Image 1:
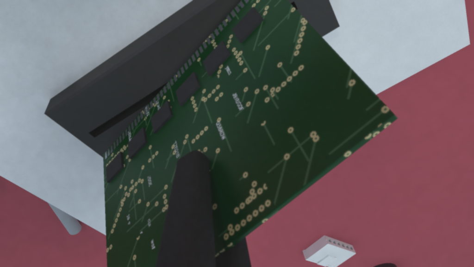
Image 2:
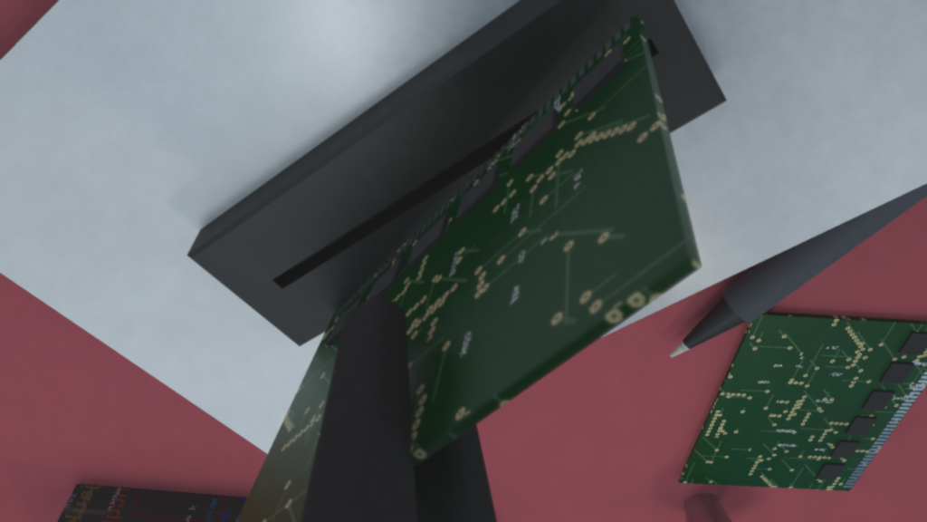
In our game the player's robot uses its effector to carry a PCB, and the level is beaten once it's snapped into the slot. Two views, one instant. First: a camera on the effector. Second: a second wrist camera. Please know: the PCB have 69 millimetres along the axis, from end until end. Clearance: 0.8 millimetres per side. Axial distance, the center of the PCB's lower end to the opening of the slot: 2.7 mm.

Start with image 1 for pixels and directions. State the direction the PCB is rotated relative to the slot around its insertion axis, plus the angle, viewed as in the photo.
counterclockwise, 14.1°

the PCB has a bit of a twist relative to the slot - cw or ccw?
ccw

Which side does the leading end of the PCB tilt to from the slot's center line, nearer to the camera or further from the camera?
Nearer

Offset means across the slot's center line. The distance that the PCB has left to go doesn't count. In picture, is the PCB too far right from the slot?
No

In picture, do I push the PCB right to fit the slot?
Yes

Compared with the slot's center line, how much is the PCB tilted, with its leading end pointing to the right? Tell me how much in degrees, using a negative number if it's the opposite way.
-7.7

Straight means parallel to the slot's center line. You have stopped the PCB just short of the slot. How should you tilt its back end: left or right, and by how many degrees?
Left, 7.7°

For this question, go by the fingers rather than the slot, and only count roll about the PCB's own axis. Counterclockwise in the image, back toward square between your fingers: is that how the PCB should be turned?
No

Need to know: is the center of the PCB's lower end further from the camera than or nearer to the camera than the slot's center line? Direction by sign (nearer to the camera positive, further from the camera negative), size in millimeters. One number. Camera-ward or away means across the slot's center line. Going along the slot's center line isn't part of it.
1
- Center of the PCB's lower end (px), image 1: (175, 76)
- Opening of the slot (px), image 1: (185, 75)
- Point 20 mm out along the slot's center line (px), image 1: (188, 107)
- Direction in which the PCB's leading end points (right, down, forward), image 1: [-0.29, -0.67, 0.68]
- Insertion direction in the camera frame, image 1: [-0.16, -0.64, 0.75]
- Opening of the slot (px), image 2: (442, 180)
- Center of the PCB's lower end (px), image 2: (461, 192)
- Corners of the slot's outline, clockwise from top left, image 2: (274, 278), (646, 40), (655, 55), (284, 287)
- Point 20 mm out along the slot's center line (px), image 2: (438, 240)
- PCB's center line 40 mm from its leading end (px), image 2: (421, 324)
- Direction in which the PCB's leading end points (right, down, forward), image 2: [0.14, -0.57, 0.81]
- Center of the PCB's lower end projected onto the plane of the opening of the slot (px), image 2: (461, 185)
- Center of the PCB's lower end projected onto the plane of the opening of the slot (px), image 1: (174, 72)

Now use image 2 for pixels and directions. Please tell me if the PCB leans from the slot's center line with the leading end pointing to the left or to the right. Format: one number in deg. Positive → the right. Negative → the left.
8.0

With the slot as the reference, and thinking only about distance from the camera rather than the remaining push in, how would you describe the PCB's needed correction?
Closer to the camera

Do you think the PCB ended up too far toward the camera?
No
